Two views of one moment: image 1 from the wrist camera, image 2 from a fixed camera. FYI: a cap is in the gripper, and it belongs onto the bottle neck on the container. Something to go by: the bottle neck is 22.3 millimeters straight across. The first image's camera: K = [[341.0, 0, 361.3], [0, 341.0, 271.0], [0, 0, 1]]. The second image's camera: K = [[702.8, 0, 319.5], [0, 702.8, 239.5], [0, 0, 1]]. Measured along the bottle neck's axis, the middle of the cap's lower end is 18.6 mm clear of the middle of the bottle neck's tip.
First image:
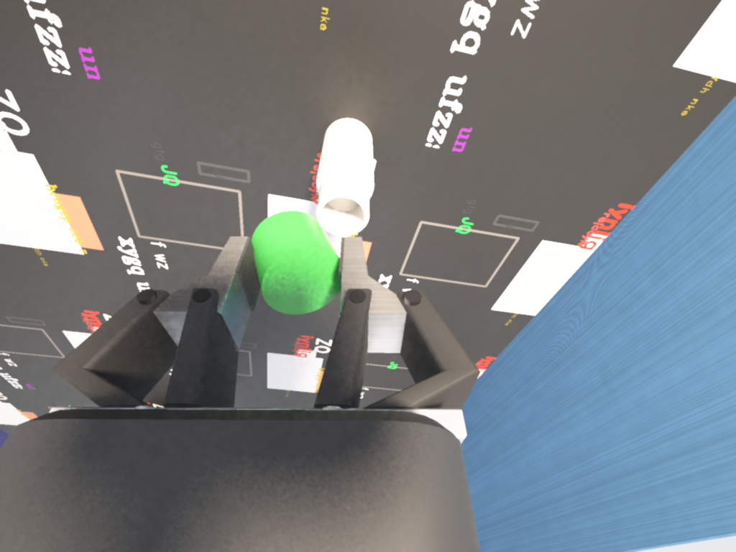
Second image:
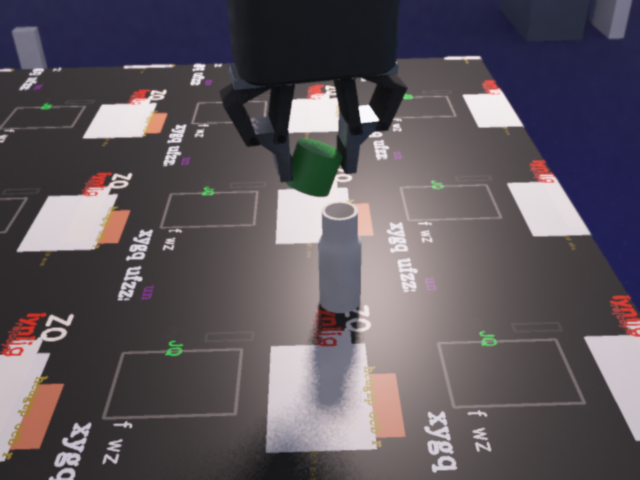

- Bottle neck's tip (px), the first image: (342, 215)
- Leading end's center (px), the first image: (289, 243)
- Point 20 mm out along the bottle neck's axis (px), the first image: (340, 247)
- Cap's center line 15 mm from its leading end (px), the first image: (298, 265)
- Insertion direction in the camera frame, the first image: [0.00, -0.71, 0.71]
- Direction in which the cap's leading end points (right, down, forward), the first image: [-0.37, -0.59, 0.72]
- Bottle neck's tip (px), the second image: (339, 210)
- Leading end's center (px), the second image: (306, 187)
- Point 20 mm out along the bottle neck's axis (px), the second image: (339, 181)
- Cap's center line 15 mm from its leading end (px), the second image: (315, 163)
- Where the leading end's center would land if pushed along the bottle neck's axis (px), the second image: (307, 214)
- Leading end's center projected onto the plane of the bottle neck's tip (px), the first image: (295, 214)
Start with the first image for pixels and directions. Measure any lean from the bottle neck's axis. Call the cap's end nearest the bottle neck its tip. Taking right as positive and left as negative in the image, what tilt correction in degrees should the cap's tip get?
20.1°
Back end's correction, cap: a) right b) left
b
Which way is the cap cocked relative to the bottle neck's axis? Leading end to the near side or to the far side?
Far side
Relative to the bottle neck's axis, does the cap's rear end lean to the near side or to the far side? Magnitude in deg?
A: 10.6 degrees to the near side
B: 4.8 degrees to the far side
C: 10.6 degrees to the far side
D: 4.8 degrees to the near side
A
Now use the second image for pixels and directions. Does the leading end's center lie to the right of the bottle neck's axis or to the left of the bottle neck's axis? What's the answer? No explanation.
Left
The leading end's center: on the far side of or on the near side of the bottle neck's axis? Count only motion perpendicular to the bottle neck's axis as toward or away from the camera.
Near side
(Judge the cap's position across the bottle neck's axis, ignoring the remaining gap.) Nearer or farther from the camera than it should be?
nearer
